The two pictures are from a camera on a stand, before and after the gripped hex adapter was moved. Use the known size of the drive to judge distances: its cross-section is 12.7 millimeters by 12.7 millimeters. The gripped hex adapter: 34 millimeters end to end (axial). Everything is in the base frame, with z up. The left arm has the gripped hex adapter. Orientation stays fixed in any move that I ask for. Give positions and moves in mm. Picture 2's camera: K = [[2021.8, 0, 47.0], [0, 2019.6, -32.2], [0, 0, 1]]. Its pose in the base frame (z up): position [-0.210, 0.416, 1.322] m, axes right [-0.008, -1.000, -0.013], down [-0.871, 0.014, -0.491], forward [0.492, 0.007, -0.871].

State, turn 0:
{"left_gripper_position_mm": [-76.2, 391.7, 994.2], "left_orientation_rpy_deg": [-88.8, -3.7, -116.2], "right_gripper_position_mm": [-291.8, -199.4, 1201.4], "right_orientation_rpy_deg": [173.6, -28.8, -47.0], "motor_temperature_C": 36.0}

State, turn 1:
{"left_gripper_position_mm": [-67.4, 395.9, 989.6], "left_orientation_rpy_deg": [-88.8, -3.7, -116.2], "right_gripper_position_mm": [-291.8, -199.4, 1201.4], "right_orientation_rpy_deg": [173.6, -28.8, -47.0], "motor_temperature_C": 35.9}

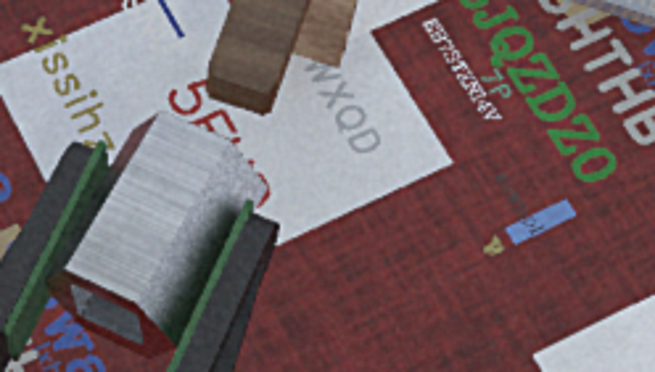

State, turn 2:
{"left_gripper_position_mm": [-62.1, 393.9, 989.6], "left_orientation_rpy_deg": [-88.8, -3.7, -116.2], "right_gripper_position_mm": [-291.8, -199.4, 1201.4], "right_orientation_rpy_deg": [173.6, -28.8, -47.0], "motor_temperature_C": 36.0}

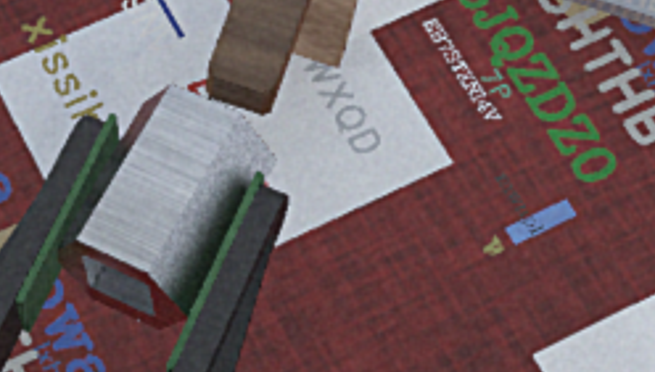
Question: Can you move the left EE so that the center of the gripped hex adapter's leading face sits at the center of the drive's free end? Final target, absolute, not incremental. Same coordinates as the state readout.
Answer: [-57.3, 389.1, 993.5]
